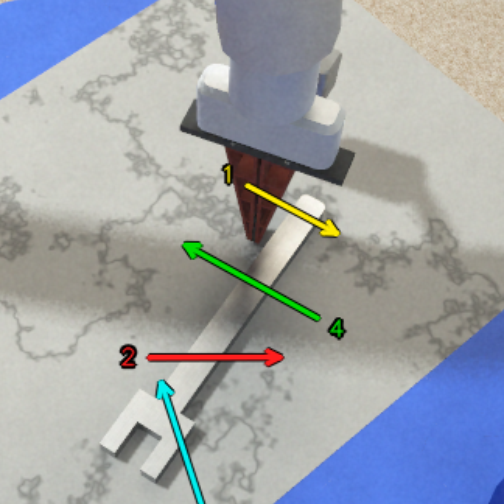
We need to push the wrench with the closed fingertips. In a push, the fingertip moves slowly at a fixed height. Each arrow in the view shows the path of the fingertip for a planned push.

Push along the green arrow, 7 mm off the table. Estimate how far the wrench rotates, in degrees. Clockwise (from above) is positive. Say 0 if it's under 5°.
-34

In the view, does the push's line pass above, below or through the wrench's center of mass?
Above it

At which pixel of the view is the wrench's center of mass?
[218, 337]

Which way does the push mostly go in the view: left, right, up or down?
left

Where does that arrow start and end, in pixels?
From [317, 318] to [185, 245]
